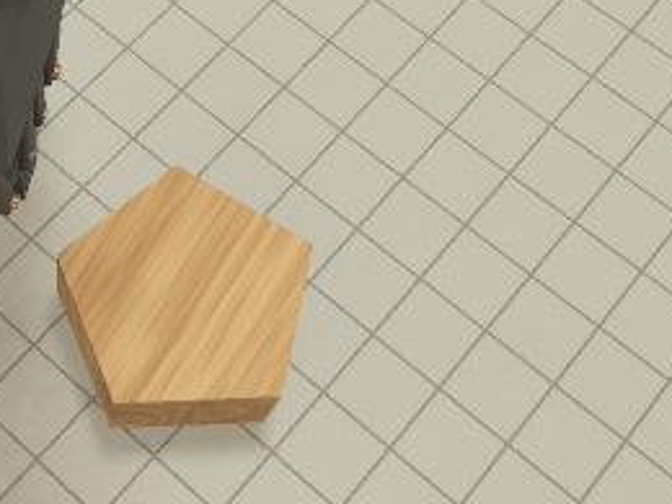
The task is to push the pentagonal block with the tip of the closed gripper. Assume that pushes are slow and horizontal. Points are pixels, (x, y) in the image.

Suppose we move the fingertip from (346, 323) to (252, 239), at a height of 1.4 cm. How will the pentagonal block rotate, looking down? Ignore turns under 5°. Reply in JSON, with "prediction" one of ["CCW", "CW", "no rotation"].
{"prediction": "CCW"}
